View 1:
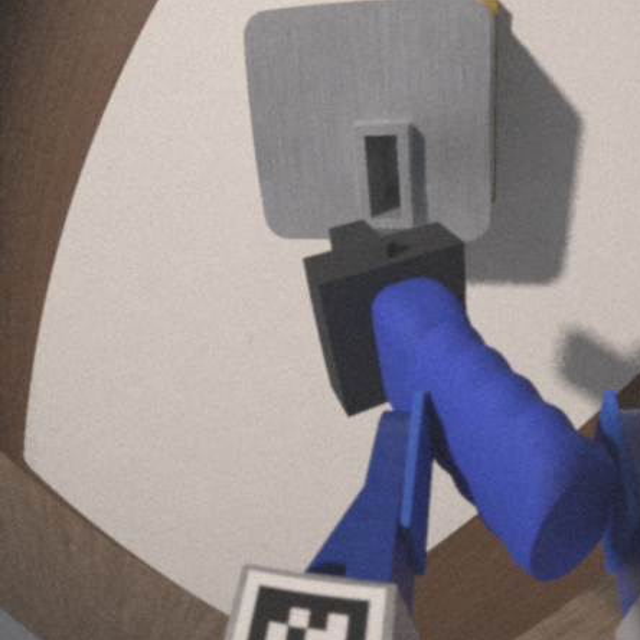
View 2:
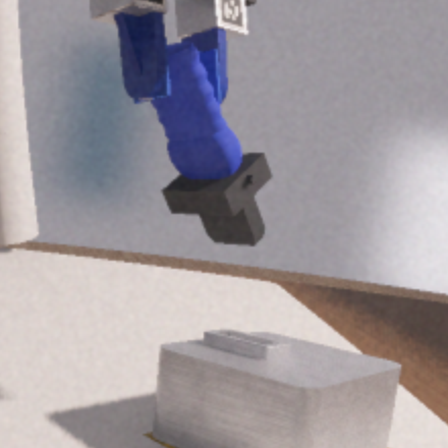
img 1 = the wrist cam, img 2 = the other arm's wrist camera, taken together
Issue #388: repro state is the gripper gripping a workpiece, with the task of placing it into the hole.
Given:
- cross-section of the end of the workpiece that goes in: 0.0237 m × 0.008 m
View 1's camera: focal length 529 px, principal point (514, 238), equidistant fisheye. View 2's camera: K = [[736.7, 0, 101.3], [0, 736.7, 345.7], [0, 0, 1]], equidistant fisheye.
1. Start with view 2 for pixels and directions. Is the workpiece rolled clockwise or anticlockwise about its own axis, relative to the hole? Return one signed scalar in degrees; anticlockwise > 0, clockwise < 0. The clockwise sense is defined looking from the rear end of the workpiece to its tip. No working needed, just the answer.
1

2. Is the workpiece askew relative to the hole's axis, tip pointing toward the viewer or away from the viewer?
away

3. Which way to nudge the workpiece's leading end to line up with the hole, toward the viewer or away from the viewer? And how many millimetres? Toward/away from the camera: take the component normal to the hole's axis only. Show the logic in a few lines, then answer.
View 2: tip at (239, 239), hole at (246, 337)
View 1: tip at (347, 263), hole at (383, 177)
Let g be the gap along the axis, d the offset away from view 2's camera, and s the offset to the right in view 2
s ≈ -6.8 mm
In view 2 it looks 37.8 mm out along the axis: 0.98 g + 0.18 d = 37.8
In view 1 it looks 20.8 mm out along the axis: 0.38 g + 0.9 d - 0.21 s = 20.8
Solving: g = 37.5 mm, d = 5.7 mm
Final answer: 5.7 mm toward

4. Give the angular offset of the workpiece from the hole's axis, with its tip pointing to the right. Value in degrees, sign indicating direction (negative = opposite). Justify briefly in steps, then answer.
Tip at (239, 239)
50 mm back along its center line: (194, 127)
If it were straight, that would be at (248, 113)
The difference has a component of 50.5 px to the left
At about 2.65 px/mm, that's 50.5 / 2.65 = 19.1 mm
Its rear end leans asin(19.1 / 50) = 22° that way, so its tip points to the right
Final answer: 22
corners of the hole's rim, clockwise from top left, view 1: (364, 135), (396, 134), (401, 218), (370, 218)
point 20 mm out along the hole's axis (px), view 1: (364, 201)
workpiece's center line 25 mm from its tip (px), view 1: (389, 317)
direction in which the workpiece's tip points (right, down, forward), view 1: [-0.57, -0.38, 0.72]
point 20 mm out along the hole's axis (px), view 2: (252, 286)
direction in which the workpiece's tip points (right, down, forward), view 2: [0.41, 0.75, 0.52]
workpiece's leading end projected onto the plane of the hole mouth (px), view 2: (230, 332)
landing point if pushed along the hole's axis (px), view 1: (383, 206)

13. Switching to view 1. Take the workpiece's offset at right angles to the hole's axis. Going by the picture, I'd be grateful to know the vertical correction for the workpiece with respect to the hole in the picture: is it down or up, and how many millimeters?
Up, 8.8 mm

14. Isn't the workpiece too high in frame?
No

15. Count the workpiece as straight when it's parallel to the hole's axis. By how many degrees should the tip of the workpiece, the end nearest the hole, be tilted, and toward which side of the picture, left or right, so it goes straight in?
35° to the right

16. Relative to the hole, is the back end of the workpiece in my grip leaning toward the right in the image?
Yes
